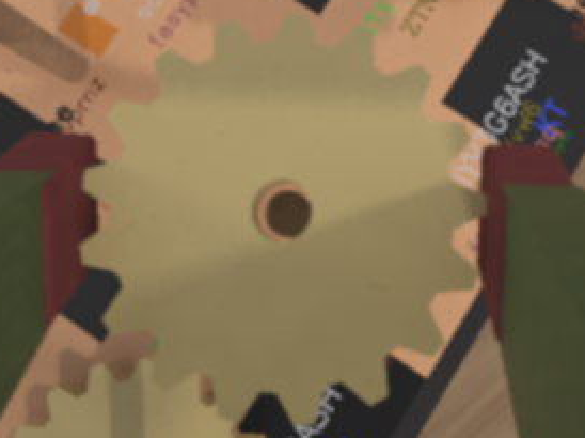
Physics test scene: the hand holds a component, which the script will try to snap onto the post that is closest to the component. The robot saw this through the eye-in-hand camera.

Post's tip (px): (288, 213)
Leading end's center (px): (286, 212)
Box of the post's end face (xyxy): [265, 190, 311, 237]
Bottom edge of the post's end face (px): (287, 237)
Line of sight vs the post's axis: 4.7°
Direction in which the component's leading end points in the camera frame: [0.02, 0.22, 0.98]
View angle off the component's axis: 4.8°
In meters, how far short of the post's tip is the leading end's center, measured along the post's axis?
Hard to tell from nearly end-on: roughly 0.0000 to 0.0060 m. A side view would help.
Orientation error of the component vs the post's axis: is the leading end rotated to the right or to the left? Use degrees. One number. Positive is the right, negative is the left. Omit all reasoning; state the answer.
0.1
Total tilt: 0.2°
